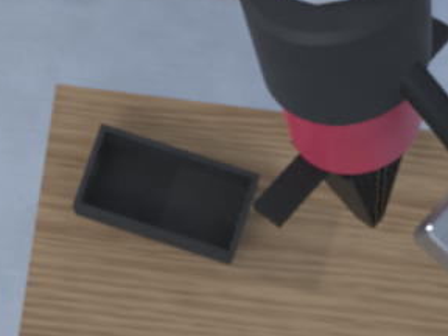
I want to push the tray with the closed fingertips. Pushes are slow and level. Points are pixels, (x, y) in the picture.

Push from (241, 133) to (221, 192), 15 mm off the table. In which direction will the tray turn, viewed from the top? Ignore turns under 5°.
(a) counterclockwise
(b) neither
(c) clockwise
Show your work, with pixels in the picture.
In the picture, it goes mostly down.
The center of mass is at (166, 196).
The push's line passes right of the center of mass.
Pushing down, right of the center of mass, turns it clockwise.
Answer: c
